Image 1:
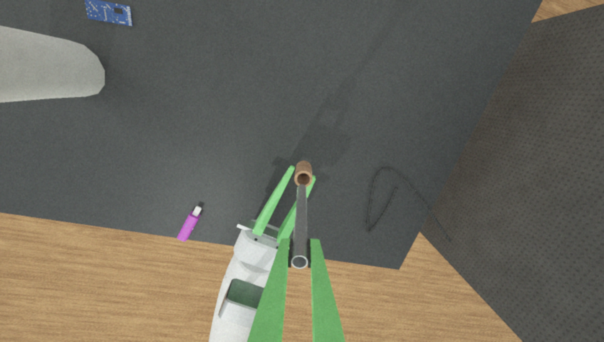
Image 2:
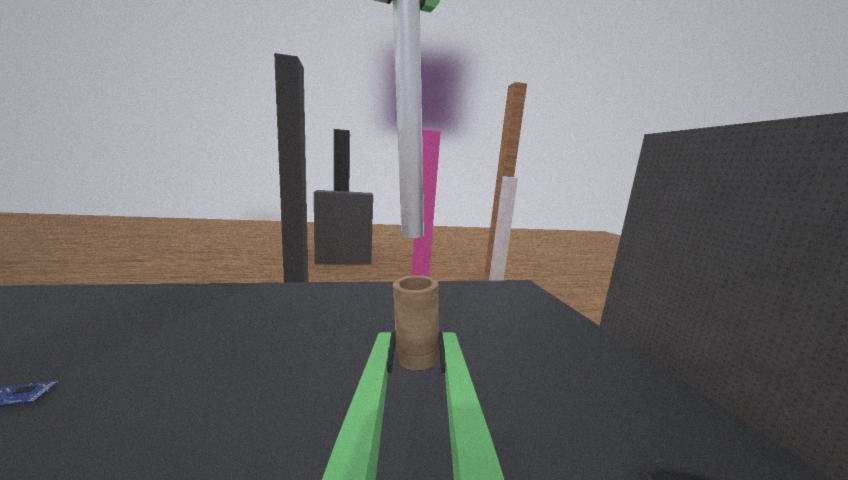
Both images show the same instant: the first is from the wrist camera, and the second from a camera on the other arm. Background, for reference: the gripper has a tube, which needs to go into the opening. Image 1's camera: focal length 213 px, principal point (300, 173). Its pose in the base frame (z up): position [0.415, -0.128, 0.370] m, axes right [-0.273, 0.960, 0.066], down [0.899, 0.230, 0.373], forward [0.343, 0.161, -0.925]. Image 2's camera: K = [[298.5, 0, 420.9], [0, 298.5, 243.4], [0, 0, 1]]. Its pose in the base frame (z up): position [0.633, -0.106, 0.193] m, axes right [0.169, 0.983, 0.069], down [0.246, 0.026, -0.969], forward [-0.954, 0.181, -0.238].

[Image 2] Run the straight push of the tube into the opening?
Yes. It's lined up and straight, so push it straight in.
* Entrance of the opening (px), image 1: (303, 179)
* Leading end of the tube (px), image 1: (302, 188)
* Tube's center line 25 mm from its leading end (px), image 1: (301, 199)
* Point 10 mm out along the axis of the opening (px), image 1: (303, 182)
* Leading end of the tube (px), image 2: (412, 235)
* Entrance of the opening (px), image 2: (415, 283)
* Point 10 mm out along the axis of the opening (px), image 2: (415, 263)
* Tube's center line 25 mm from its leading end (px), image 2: (411, 177)
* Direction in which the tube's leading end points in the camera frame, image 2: [0.02, 0.97, 0.26]
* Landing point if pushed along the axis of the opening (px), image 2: (414, 284)
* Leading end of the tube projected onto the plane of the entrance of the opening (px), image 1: (302, 180)
